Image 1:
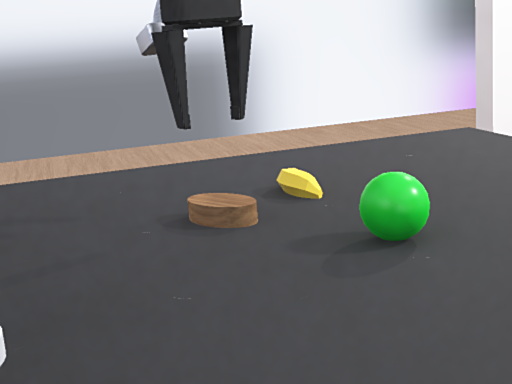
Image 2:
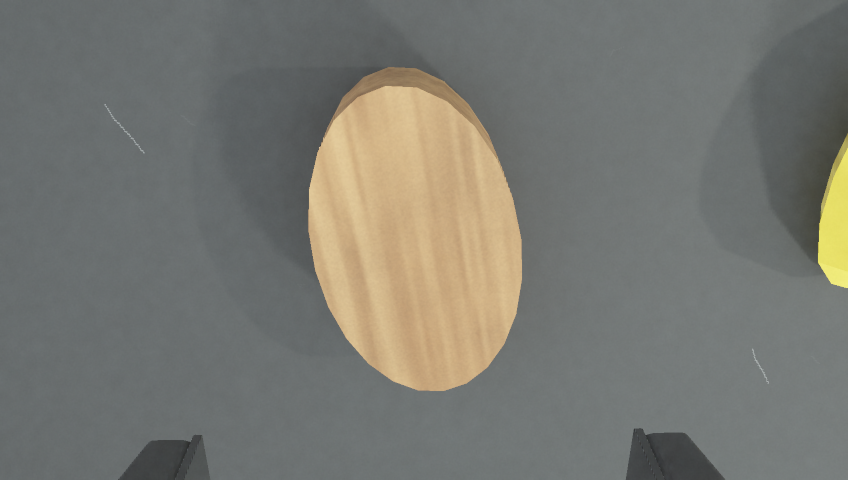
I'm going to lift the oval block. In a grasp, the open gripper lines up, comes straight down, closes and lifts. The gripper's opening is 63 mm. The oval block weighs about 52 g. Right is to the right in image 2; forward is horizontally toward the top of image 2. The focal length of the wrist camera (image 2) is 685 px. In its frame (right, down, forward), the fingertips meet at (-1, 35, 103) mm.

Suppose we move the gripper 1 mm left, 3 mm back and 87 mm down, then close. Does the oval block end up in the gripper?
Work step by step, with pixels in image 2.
Open fingertips: (295, 242) and (531, 239)
Their height above the table: 18 mm
Way in: clear.
The fingers overlap it by 4 mm from their tips.
Width at the pads: 55 mm
Once gripped, the pads press on it head-on.
Weight: about 52 g
Center of mass: (417, 236), 2 mm horizontally from the middle of where it's gripped
The pads can hold that.
Answer: Yes.

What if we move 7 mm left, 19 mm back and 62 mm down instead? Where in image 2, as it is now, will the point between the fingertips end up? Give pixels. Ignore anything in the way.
(387, 343)

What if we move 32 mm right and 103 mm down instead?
(528, 206)

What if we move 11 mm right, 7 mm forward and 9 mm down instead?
(487, 393)

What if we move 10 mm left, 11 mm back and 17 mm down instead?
(361, 446)
